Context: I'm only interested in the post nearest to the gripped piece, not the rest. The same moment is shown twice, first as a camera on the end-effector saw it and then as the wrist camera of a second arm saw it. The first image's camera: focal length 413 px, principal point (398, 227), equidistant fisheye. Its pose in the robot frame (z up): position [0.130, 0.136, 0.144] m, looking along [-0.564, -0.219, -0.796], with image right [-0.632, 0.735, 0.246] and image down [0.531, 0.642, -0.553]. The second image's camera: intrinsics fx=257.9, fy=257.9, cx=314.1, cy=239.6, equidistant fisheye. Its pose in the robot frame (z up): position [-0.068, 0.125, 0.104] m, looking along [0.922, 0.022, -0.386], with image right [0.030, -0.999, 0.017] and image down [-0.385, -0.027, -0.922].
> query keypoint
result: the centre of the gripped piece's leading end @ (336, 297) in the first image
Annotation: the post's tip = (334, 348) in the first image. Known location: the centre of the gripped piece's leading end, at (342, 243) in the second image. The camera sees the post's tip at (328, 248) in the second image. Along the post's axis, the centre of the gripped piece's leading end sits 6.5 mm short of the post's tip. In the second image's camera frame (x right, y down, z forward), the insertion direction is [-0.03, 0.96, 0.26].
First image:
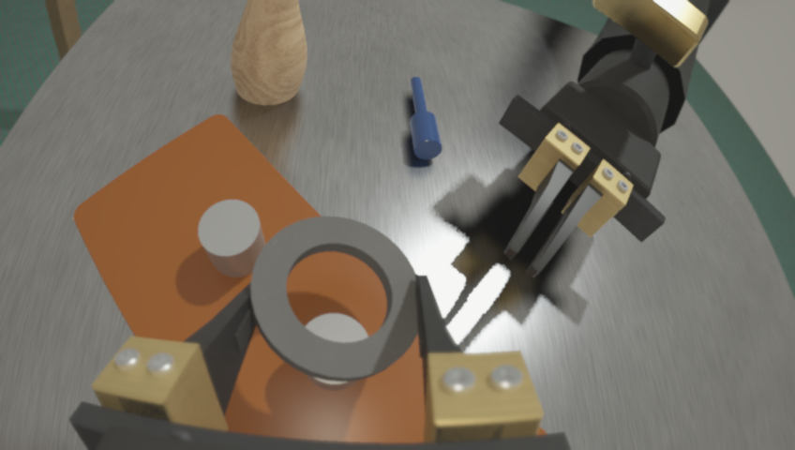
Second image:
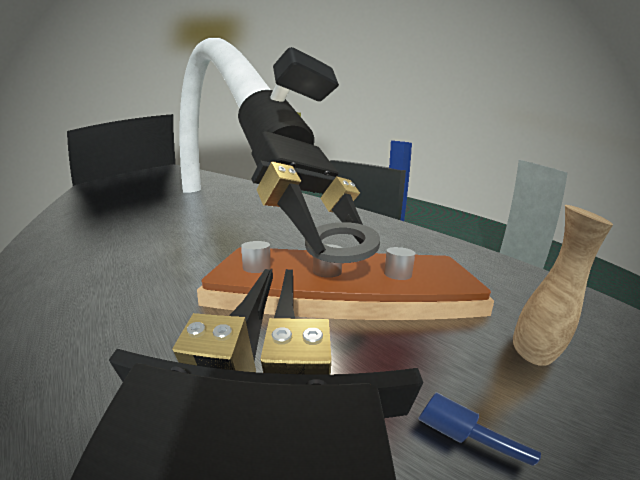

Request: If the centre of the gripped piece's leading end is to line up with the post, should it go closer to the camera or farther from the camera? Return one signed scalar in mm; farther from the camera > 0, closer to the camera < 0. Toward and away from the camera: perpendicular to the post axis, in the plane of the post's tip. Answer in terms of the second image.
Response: 9
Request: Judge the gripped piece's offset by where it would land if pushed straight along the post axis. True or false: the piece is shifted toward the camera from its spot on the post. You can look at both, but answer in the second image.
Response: True
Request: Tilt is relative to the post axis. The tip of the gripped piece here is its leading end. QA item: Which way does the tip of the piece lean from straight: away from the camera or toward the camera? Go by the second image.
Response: The tip leans 12° away from the camera.
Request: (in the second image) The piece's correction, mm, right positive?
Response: -9 mm
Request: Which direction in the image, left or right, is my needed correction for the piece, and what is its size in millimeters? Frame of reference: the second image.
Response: Left, 9 mm
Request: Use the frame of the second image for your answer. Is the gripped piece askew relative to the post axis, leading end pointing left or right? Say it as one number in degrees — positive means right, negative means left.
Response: 4
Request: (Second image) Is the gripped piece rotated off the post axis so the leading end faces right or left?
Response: right
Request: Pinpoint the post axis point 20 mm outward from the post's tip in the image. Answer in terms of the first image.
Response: (335, 330)
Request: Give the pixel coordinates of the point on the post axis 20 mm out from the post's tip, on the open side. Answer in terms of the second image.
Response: (329, 220)
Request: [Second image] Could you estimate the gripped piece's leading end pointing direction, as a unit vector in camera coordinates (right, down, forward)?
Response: [0.06, 0.89, 0.45]
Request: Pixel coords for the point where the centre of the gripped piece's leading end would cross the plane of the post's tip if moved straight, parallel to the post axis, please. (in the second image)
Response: (341, 253)
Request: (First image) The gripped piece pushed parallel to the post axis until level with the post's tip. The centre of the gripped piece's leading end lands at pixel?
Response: (336, 304)
